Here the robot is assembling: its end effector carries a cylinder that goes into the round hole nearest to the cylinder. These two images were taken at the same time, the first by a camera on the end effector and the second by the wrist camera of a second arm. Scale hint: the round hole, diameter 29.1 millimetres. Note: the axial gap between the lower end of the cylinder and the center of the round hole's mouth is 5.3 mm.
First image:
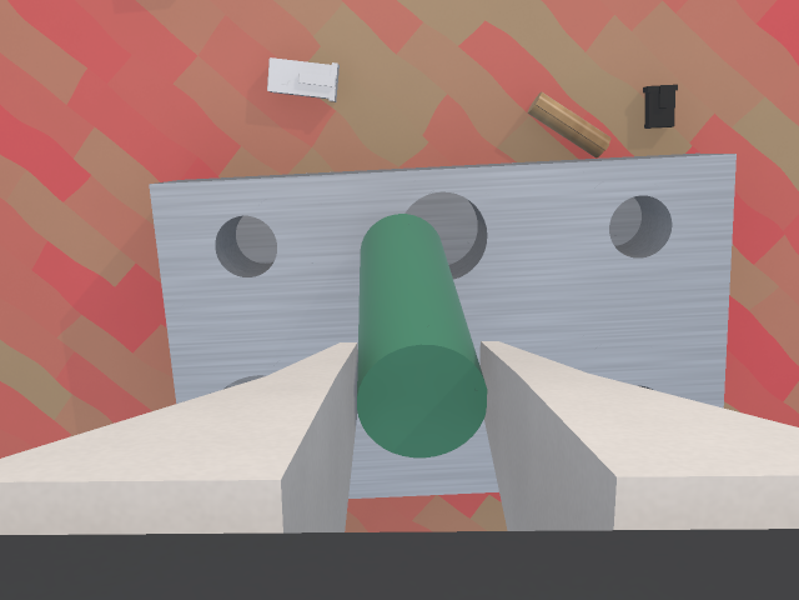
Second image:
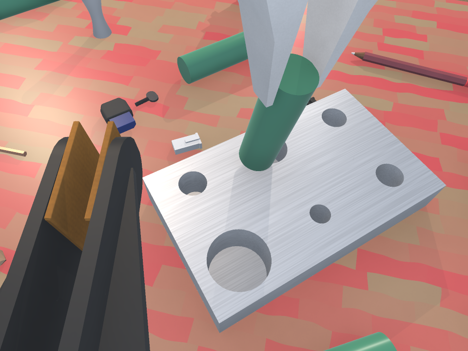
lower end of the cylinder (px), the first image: (401, 254)
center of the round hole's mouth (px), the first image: (442, 237)
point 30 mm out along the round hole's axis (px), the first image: (448, 250)
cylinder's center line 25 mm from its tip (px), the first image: (405, 283)
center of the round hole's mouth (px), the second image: (268, 148)
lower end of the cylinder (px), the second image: (256, 154)
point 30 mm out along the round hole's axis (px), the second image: (273, 121)
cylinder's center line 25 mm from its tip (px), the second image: (264, 137)
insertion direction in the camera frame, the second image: [-0.03, 0.55, 0.84]
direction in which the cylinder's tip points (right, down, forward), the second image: [-0.16, 0.41, 0.90]
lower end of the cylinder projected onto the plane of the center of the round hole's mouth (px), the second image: (256, 158)
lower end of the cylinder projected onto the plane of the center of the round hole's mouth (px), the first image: (401, 251)
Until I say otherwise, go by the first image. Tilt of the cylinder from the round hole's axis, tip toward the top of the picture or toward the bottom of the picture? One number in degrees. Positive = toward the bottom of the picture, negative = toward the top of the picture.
-11.1
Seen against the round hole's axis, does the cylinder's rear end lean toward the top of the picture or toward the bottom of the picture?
down
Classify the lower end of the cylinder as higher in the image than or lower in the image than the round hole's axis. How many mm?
4.8 mm lower
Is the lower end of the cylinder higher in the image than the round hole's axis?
no
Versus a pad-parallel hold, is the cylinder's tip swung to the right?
no
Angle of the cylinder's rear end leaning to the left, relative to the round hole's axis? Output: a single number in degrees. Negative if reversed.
-2.7
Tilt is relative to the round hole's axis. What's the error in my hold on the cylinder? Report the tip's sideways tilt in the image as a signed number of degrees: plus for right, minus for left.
-2.7°
